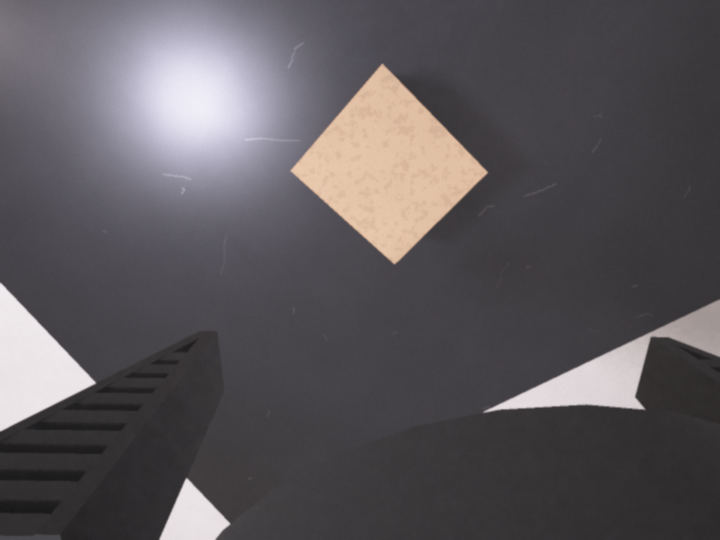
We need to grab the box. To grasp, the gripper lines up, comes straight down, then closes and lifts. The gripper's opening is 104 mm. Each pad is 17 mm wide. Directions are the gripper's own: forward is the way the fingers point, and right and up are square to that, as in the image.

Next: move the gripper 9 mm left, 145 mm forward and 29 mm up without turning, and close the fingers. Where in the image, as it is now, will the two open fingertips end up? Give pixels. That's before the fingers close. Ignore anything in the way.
[280, 167] and [476, 169]

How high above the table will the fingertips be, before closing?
24 mm

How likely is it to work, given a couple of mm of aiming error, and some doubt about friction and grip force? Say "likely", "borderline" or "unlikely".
likely

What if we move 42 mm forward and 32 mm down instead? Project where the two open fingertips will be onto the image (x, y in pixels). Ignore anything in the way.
[264, 378] and [553, 381]

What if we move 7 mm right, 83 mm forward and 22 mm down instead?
[299, 305] and [537, 308]

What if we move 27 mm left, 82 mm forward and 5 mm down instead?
[216, 268] and [462, 271]

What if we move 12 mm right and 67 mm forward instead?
[303, 269] and [571, 273]

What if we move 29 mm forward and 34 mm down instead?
[256, 405] and [568, 409]

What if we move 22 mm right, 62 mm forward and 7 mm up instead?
[329, 256] and [608, 259]

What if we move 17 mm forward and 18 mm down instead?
[243, 384] and [595, 389]
